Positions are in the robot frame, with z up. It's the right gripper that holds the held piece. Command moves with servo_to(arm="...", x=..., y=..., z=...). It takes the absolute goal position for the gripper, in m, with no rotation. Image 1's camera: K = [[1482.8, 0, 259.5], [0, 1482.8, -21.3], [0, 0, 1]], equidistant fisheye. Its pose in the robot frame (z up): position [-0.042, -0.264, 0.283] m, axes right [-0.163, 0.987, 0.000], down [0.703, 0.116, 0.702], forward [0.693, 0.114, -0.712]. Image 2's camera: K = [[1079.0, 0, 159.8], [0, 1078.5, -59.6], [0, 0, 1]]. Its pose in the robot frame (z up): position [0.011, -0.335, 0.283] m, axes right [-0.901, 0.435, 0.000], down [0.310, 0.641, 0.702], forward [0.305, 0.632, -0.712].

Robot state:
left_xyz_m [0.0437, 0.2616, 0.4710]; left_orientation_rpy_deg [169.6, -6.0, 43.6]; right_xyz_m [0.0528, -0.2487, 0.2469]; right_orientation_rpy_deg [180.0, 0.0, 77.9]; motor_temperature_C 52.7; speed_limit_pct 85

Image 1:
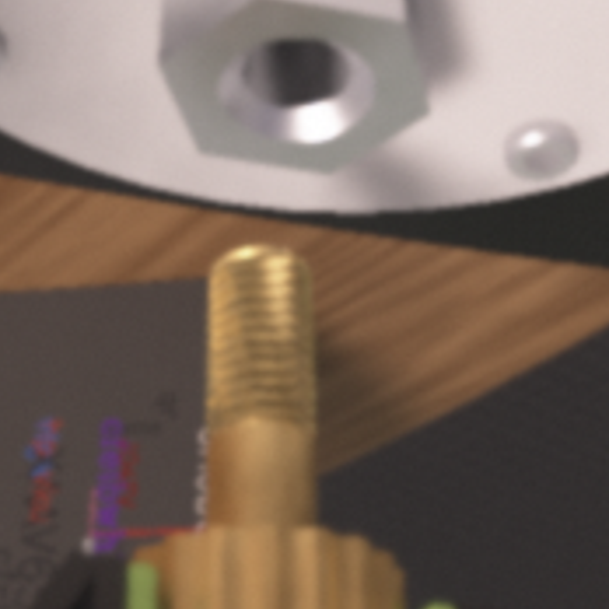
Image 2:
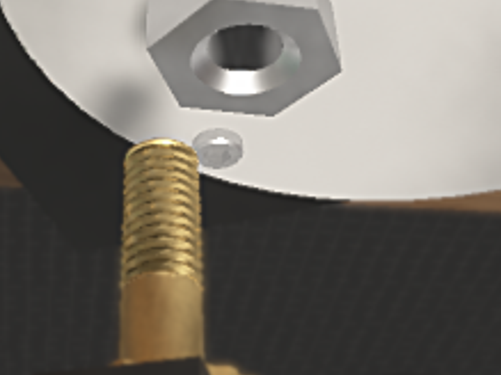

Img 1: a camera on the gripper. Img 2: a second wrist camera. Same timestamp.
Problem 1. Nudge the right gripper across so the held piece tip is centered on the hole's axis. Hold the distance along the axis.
servo_to(arm="right", x=0.0431, y=-0.2474, z=0.2469)
